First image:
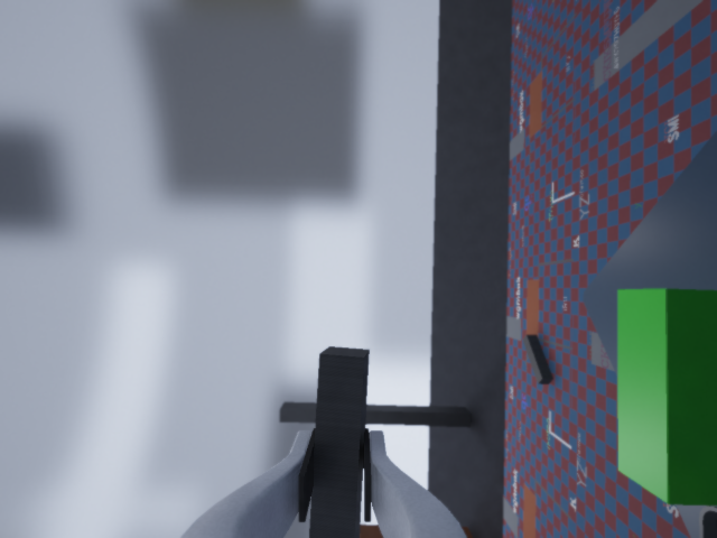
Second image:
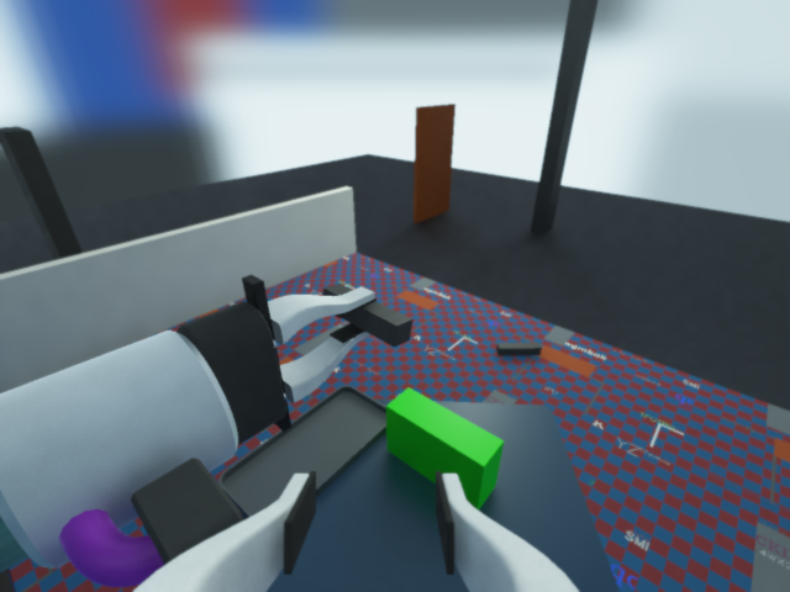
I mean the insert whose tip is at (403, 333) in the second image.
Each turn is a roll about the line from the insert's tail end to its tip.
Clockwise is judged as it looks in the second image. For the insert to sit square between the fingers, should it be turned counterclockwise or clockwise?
counterclockwise
